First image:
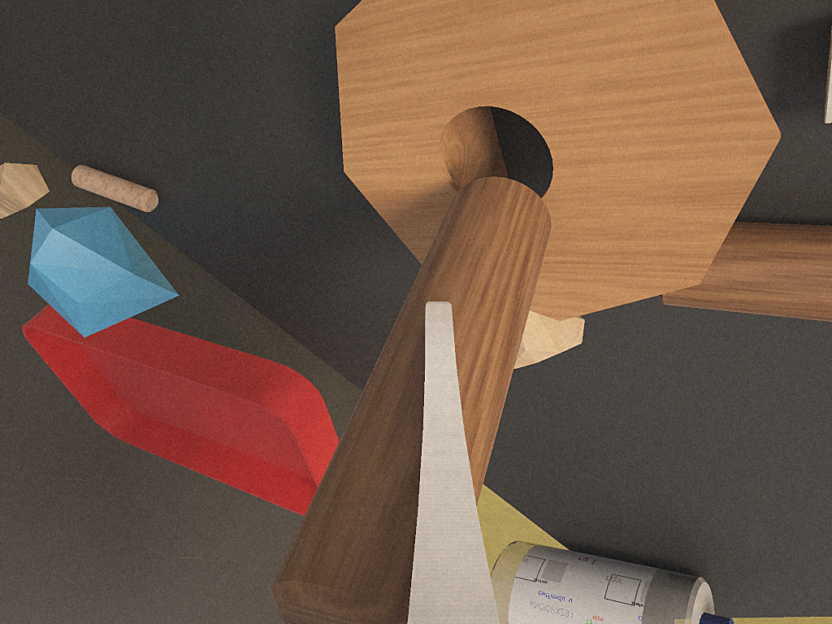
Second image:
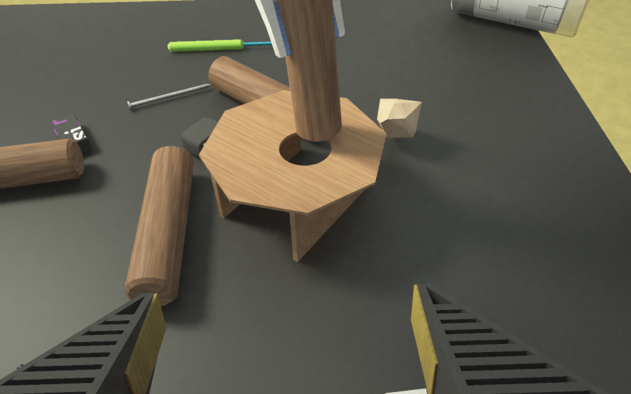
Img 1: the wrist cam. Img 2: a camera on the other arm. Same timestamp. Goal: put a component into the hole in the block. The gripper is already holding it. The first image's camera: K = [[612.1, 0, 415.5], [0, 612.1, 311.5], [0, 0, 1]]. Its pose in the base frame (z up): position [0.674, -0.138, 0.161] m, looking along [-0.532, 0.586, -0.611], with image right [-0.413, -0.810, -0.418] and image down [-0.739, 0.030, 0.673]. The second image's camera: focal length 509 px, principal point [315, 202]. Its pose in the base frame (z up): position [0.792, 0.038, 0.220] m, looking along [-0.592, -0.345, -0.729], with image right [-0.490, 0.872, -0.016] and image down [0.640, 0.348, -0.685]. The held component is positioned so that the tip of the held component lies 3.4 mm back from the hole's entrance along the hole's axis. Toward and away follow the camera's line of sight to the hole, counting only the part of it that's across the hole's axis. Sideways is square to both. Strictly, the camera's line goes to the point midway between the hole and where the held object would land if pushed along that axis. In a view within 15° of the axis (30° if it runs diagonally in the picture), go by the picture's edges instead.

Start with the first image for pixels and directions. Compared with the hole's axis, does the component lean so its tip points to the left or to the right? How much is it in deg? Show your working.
Tip at [501, 216]
50 mm back along its center line: [443, 372]
If it were straight, that would be at [414, 367]
The difference has a component of 27.7 px to the right
At about 5.27 px/mm, that's 27.7 / 5.27 = 5.3 mm
Its rear end leans asin(5.3 / 50) = 6° that way, so its tip points to the left
So: 6° left

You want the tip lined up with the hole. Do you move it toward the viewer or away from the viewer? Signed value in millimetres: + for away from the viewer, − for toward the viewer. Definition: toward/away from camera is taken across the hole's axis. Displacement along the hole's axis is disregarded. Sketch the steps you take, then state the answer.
The first image: tip at [501, 216], hole at [494, 162]
The second image: tip at [319, 130], hole at [305, 147]
Let g be the gap along the axis, d the offset away from the first image's camera, and s the offset to the right in the first image
s ≈ 8.0 mm
In the first image it looks 9.5 mm out along the axis: 0.6 g + 0.8 d - 0.04 s = 9.5
In the second image it looks 8.0 mm across the axis (right is positive): 0.98 d - 0.2 s = 8.0
Solving: g = 3.3 mm, d = 9.8 mm
So: -9.8

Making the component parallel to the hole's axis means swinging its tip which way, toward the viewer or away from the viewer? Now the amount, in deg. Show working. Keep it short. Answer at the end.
Tip at [501, 216]
50 mm back along its center line: [443, 372]
If it were straight, that would be at [414, 367]
The difference has a component of 8.8 px toward the viewer
At about 2.94 px/mm, that's 8.8 / 2.94 = 3.0 mm
Its rear end leans asin(3.0 / 50) = 3° that way, so its tip points away from the viewer
So: 3° toward

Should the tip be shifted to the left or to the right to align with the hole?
Left

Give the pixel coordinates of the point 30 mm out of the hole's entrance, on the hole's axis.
[443, 240]

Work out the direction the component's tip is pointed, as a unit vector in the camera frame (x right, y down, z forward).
[0.31, -0.69, 0.65]

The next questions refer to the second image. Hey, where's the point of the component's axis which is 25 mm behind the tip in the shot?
[314, 89]

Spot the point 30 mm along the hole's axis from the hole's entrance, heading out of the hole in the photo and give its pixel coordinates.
[303, 100]

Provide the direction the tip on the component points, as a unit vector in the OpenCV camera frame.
[0.10, 0.74, 0.66]

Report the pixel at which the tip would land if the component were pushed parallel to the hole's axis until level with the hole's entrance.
[319, 135]

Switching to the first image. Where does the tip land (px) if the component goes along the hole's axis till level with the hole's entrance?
[505, 208]

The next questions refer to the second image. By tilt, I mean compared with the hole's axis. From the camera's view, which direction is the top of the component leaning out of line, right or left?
Left

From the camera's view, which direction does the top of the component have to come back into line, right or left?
Right
